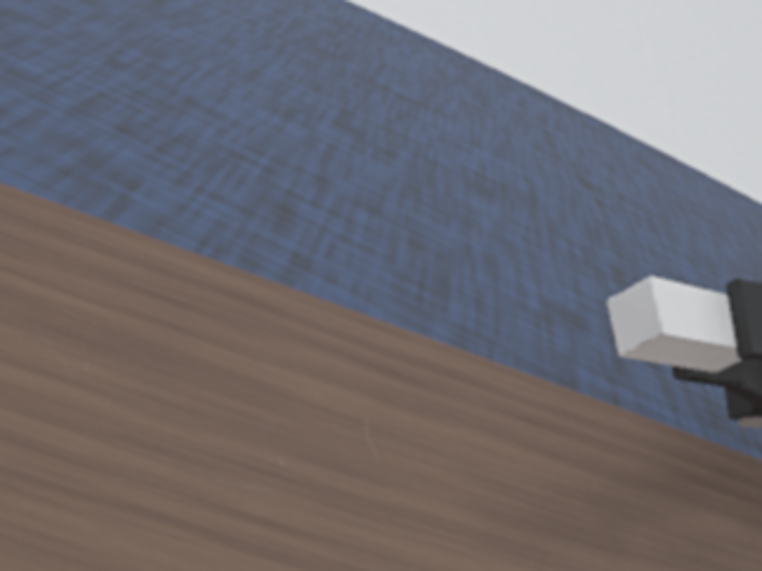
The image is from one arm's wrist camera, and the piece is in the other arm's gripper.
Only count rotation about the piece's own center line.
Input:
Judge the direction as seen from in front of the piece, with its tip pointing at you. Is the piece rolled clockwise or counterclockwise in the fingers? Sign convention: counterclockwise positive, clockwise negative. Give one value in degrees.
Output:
6.1

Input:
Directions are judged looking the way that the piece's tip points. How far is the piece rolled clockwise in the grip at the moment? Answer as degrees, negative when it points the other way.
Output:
6.1

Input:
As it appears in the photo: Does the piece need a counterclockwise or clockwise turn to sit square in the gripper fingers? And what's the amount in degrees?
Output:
Clockwise, 6.1°
